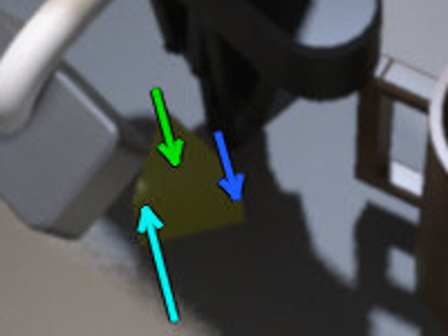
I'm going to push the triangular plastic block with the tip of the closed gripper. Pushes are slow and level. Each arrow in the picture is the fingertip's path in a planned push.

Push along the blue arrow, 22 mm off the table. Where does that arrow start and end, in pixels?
From [218, 134] to [236, 196]

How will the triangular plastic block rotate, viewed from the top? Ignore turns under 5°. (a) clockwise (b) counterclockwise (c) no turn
a
